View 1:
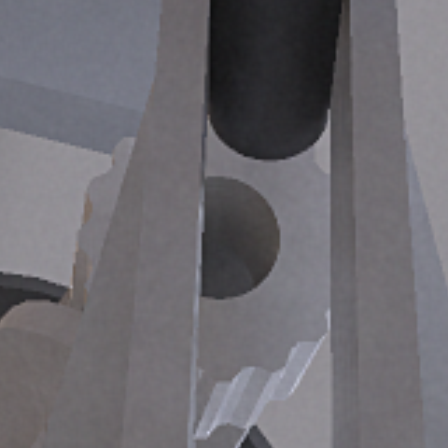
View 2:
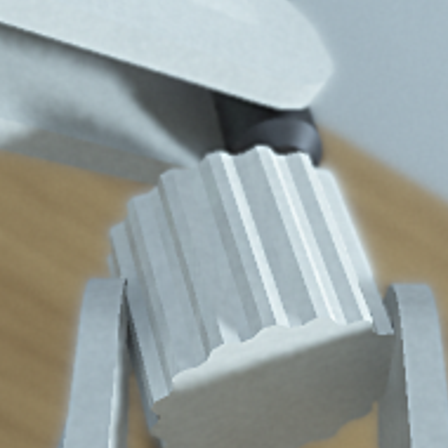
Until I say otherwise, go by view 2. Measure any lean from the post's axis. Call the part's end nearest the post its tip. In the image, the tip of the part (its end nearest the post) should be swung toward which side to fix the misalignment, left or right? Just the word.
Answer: right
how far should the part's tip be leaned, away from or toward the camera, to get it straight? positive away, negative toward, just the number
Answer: +11°
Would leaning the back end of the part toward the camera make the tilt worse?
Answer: No
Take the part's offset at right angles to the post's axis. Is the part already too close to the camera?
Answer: Yes
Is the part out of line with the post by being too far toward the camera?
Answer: Yes
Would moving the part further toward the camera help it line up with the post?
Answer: No
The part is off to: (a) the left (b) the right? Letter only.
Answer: a
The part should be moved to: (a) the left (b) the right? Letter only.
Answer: b
